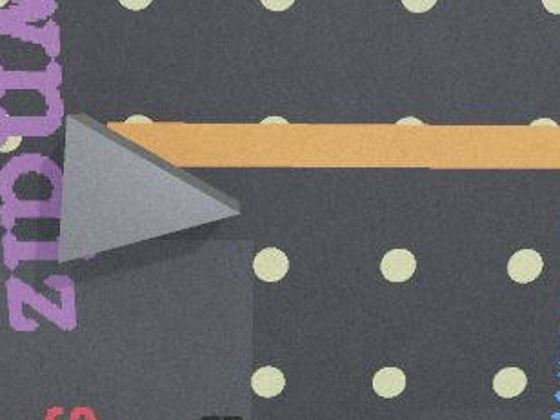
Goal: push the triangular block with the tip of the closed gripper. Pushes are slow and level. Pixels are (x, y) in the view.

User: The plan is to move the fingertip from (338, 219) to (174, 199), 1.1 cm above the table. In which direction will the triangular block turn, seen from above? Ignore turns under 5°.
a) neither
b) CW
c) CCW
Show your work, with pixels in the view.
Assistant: In the view, it goes mostly left.
The center of mass is at (127, 193).
The push's line passes through the center of mass.
Pushing left, through the center of mass, slides it with almost no turn.
Answer: a
